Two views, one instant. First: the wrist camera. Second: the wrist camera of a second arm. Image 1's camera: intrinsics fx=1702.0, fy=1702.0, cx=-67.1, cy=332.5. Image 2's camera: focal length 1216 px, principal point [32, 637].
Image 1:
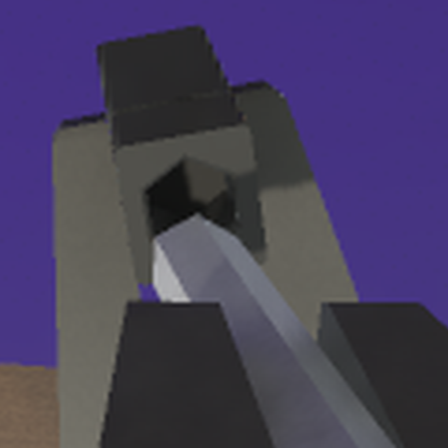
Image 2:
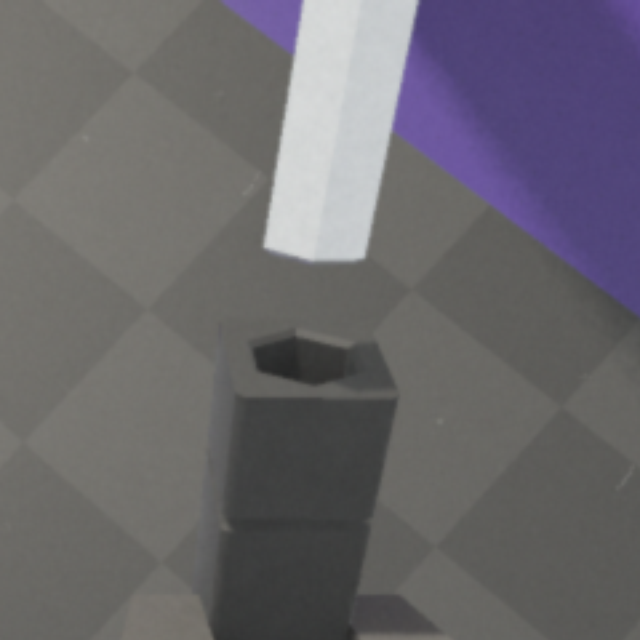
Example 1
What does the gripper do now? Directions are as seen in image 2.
Tilt the gripped hex bit's tail end 7 deg to the near side, pivoting on its tip. Roll it 12 deg counterclockwise, as seen from its tail end. Shift the gripped hex bit 1 mm right and 2 mm to the far side. Then push it straight in.
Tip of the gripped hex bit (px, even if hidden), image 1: [194, 259]
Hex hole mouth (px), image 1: [192, 207]
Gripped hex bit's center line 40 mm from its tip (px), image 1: [284, 408]
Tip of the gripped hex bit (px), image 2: [313, 252]
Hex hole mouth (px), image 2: [304, 355]
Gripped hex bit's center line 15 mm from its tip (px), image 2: [356, 16]
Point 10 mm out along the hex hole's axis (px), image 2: [324, 226]
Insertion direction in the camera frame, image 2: [0.00, 0.77, 0.64]
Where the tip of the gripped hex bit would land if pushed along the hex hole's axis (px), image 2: [296, 365]
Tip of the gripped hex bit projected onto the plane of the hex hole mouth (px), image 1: [184, 224]
